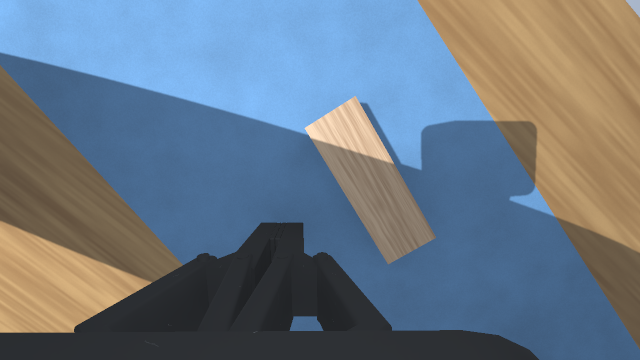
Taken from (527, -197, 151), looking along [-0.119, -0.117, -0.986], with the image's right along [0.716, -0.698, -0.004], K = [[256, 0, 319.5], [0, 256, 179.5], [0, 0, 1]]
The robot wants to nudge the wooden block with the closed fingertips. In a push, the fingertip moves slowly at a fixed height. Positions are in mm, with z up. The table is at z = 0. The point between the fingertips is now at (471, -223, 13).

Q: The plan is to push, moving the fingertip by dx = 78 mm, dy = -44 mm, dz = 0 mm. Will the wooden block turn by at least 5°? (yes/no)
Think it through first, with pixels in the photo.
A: The push goes from (282, 239) to (436, 200).
In the photo, it goes mostly right.
The center of mass is at (369, 181).
The push's line passes below the center of mass.
Pushing right, below the center of mass, turns it counterclockwise.
Answer: yes

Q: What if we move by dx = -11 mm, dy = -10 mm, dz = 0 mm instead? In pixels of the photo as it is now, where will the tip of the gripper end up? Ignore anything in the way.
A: (281, 262)

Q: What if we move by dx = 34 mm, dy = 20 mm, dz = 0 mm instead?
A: (299, 173)

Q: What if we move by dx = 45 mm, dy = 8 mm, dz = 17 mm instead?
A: (330, 179)

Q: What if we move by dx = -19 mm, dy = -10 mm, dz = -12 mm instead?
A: (275, 262)
